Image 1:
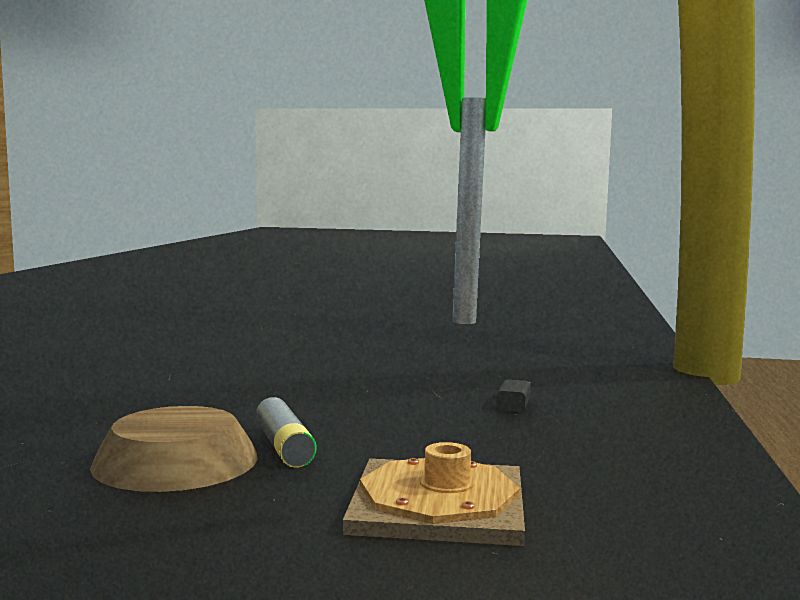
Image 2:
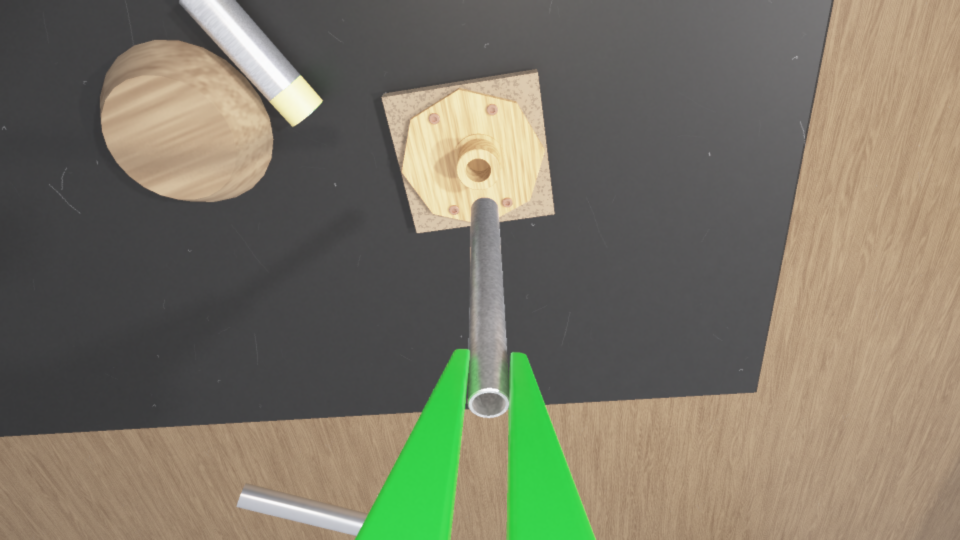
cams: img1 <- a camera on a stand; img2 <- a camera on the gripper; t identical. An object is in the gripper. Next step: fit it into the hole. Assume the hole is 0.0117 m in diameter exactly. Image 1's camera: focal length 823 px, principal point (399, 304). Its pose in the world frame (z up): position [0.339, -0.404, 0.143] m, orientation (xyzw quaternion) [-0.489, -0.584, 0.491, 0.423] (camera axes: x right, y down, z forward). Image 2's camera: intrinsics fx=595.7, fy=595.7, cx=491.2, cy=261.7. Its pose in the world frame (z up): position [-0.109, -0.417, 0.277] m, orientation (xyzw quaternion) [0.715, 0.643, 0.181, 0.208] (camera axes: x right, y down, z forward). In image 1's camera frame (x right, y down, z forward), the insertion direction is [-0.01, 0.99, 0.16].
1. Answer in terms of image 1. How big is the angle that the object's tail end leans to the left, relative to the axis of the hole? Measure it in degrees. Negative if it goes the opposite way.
-1

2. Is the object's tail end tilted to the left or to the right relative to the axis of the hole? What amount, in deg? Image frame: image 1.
1 deg right

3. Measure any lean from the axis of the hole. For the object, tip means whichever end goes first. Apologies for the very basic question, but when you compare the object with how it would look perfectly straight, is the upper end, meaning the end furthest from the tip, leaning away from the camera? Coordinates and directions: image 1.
No

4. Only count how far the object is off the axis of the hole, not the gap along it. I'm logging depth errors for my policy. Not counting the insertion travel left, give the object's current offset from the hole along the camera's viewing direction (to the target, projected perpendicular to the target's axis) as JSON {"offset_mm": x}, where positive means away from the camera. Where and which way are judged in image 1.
{"offset_mm": 7}

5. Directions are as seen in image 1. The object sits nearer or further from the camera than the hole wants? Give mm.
Further, 7 mm.
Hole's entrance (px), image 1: (447, 449)
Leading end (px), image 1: (464, 321)
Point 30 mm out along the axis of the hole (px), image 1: (449, 382)
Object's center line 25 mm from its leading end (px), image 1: (466, 264)
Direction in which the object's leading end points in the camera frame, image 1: [-0.03, 0.98, 0.22]
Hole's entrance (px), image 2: (478, 170)
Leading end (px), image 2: (484, 209)
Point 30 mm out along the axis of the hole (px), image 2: (476, 199)
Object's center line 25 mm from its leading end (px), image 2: (485, 246)
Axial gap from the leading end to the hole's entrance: 55 mm
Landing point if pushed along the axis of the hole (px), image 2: (487, 153)
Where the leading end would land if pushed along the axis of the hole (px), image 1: (460, 444)
